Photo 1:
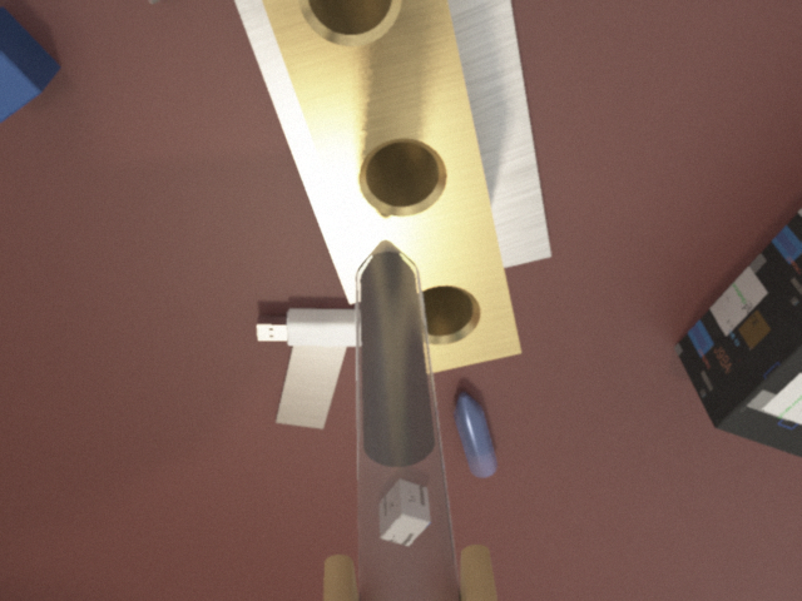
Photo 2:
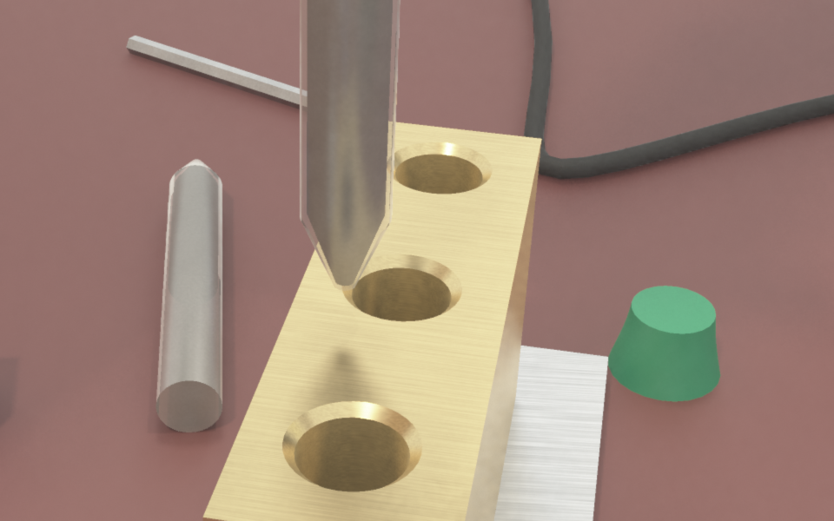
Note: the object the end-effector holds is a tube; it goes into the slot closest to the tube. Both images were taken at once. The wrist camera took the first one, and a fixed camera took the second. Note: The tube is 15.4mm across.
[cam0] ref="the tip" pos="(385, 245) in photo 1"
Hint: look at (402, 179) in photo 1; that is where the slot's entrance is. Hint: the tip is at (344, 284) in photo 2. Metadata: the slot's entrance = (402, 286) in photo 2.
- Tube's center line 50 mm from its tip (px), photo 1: (395, 387)
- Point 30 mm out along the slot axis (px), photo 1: (410, 247)
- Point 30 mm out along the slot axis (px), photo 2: (408, 140)
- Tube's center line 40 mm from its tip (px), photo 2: (348, 73)
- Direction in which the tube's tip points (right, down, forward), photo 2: [-0.04, 0.84, 0.55]
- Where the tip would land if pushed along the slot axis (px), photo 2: (343, 320)
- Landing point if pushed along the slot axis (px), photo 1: (384, 229)

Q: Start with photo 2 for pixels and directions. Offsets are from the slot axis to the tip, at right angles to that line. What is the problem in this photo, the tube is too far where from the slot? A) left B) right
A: A

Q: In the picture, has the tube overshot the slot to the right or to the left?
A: It has overshot to the left.

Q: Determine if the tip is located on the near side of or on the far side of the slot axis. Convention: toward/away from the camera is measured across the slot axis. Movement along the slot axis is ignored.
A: Near side
